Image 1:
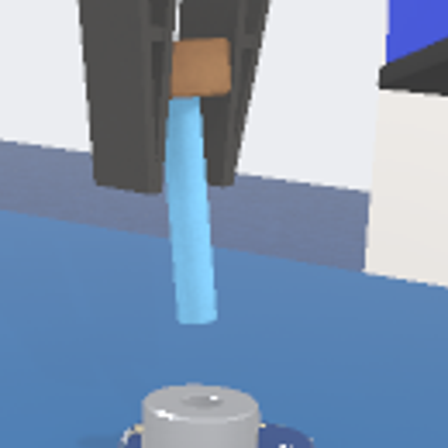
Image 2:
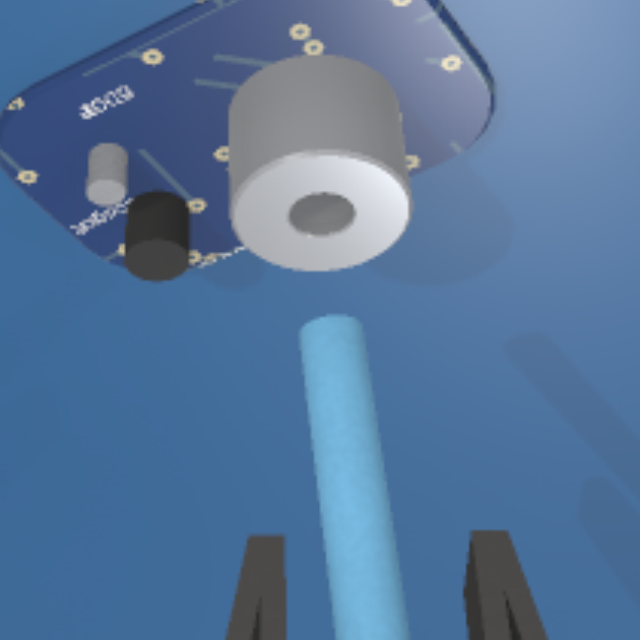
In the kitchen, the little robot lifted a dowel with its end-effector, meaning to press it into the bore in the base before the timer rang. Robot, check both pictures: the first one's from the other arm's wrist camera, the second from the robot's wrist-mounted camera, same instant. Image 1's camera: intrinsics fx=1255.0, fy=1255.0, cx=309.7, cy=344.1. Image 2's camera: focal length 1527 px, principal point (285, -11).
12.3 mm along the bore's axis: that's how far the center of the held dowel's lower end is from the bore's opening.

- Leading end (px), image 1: (197, 319)
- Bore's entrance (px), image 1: (201, 401)
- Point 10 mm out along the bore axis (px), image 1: (204, 336)
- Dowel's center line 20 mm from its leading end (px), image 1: (186, 184)
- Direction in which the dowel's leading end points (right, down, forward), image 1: [0.06, 0.97, 0.25]
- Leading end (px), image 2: (331, 331)
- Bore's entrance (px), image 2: (321, 215)
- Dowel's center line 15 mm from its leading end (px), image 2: (353, 493)
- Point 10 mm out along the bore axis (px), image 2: (328, 301)
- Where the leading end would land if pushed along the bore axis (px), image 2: (322, 225)
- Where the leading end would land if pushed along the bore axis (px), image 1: (193, 399)

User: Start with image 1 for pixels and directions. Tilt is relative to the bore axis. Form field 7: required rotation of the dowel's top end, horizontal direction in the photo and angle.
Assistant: Right, 7°

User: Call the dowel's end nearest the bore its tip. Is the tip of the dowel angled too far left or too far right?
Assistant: Too far right

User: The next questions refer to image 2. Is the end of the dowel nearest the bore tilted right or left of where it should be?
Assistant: left

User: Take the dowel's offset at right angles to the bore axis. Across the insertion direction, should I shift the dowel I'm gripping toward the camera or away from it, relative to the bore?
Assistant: I should shift it toward the camera.

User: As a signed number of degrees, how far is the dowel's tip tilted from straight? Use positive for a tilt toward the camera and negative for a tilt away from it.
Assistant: +7°
